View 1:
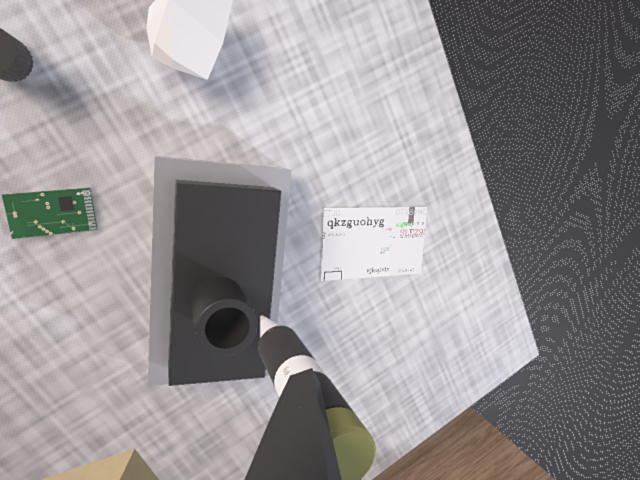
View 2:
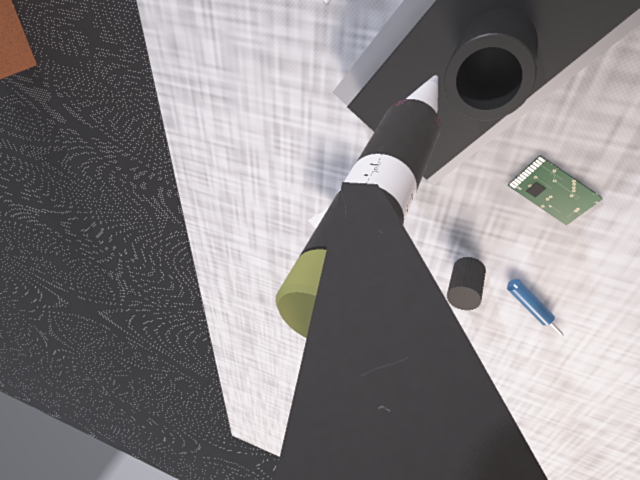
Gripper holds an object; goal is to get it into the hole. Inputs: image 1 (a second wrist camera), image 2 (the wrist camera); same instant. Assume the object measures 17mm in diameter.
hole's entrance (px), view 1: (227, 328)
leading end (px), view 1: (262, 317)
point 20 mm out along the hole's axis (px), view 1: (233, 346)
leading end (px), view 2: (435, 77)
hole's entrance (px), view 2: (488, 79)
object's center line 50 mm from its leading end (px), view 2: (398, 152)
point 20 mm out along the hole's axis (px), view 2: (482, 101)
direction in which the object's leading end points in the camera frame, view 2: [0.38, -0.66, 0.65]
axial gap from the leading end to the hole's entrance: 8.6 mm
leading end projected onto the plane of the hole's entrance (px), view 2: (439, 69)
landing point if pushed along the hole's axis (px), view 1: (258, 310)
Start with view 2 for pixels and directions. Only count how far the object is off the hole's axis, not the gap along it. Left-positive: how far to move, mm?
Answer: -17.2 mm
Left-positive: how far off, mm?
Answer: 17.2 mm
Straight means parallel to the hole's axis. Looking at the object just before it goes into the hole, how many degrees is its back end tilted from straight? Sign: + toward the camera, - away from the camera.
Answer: -4°
